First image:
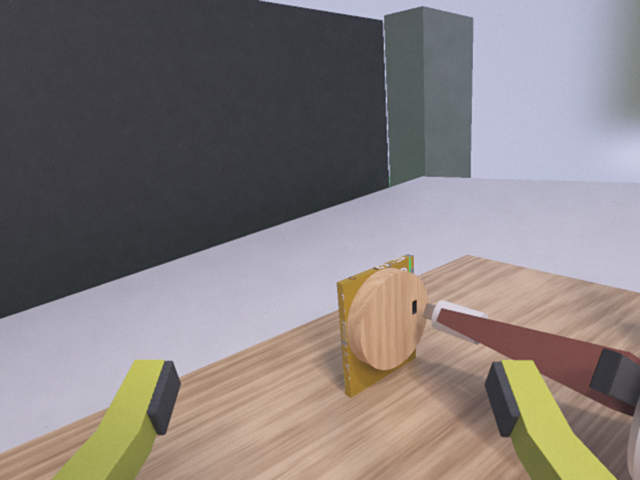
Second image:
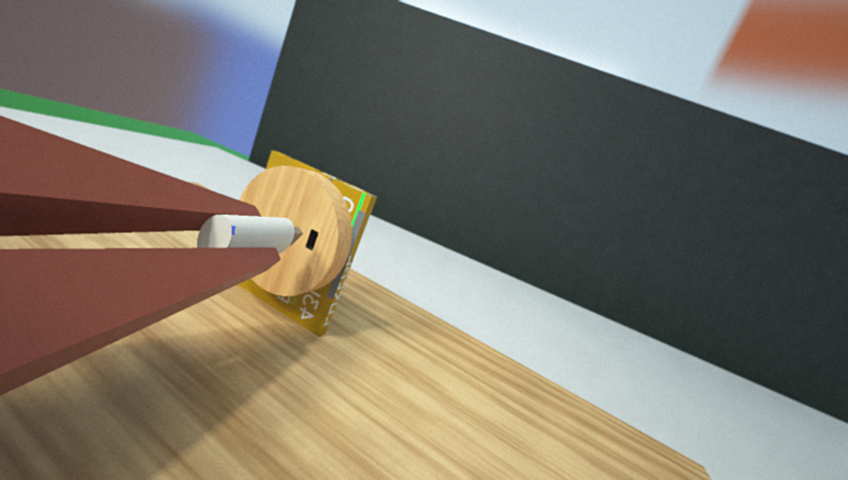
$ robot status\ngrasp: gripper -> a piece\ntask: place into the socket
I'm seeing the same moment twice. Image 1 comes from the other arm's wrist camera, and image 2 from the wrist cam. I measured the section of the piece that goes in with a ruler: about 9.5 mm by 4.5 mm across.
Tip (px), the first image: (426, 310)
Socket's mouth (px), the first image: (414, 307)
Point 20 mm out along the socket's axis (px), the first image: (440, 316)
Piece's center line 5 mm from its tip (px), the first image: (432, 312)
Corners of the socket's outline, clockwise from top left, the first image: (411, 301), (416, 299), (417, 312), (412, 315)
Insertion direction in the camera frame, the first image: [-0.64, -0.18, 0.75]
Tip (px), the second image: (294, 236)
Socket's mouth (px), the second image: (311, 239)
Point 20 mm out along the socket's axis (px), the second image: (280, 242)
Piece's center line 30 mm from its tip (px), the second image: (235, 237)
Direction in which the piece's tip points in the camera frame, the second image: [0.36, -0.02, 0.93]
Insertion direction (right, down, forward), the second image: [0.34, -0.05, 0.94]
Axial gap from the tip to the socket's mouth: 11 mm
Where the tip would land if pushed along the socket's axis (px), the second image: (310, 235)
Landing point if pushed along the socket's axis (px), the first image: (412, 305)

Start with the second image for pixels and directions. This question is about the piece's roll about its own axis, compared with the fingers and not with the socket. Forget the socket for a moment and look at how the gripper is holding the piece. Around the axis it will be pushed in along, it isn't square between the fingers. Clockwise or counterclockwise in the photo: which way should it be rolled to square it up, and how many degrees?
clockwise, 6 degrees

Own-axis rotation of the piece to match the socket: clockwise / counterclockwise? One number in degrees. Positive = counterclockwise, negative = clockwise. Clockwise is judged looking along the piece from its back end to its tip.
+28

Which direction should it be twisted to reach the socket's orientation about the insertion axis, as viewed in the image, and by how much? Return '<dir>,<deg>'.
counterclockwise,28

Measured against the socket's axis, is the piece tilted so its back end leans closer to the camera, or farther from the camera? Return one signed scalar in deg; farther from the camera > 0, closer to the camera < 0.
+1
